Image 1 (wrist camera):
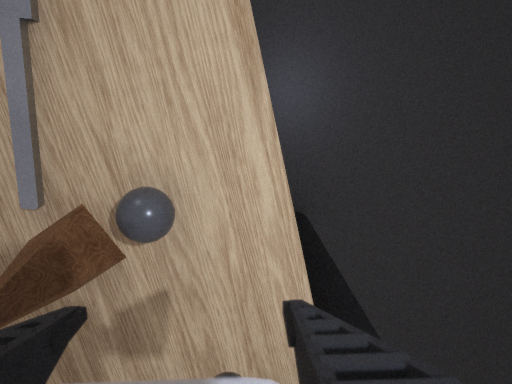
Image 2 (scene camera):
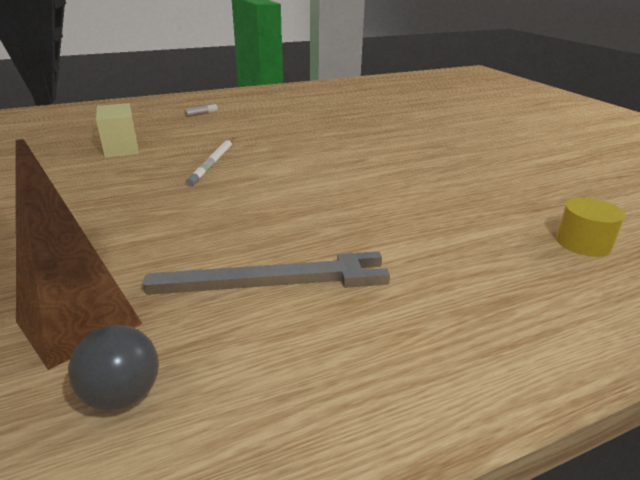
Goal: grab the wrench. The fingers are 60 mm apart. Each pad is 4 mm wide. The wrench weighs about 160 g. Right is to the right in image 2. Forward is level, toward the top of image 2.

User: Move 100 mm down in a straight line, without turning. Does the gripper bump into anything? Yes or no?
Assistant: No
